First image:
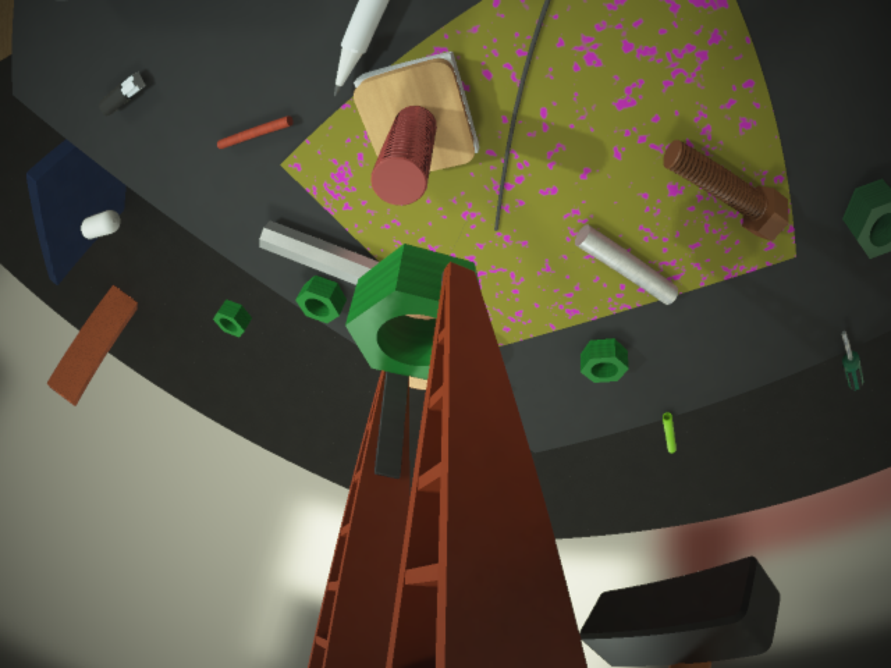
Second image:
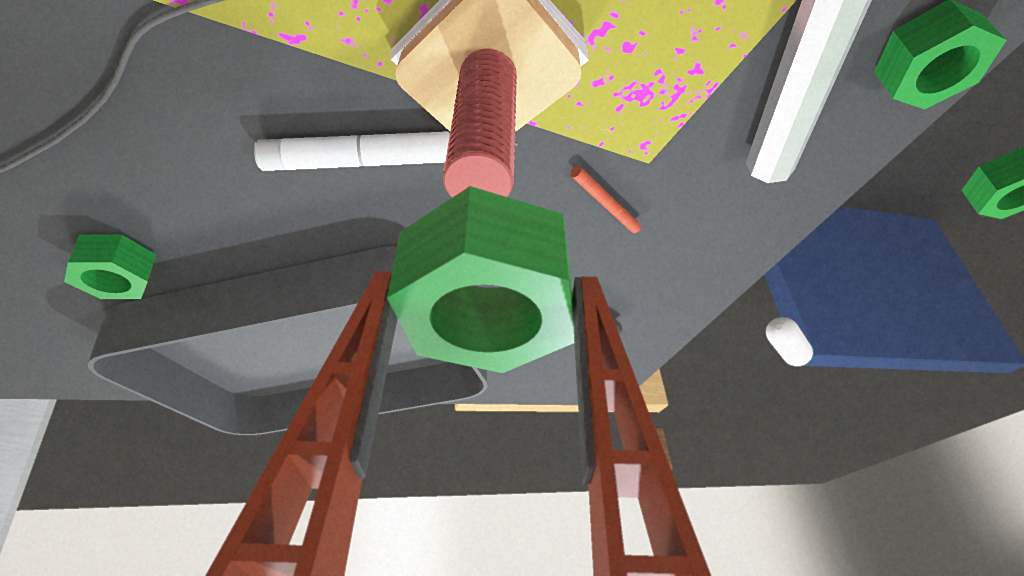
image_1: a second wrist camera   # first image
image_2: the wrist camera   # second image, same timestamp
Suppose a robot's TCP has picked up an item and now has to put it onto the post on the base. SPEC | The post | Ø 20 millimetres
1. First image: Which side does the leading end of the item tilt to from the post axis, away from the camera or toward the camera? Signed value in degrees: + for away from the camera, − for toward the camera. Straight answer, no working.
-1.0

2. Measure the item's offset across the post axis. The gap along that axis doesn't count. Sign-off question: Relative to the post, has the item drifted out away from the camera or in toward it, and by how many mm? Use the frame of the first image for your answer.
Out away from the camera, 9.5 mm

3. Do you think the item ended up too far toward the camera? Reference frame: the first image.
No
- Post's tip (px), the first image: (398, 182)
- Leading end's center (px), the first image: (423, 294)
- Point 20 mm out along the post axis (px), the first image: (389, 214)
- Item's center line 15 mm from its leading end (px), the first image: (418, 336)
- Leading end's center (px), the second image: (489, 254)
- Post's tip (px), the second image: (477, 182)
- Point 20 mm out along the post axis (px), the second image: (472, 234)
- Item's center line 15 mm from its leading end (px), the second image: (486, 312)
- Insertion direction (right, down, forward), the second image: [0.02, -0.77, 0.64]
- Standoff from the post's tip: 41.9 mm
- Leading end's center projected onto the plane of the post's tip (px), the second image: (497, 134)
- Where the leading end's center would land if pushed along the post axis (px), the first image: (432, 212)

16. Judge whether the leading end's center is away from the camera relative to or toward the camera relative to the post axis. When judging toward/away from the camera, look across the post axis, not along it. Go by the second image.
Toward
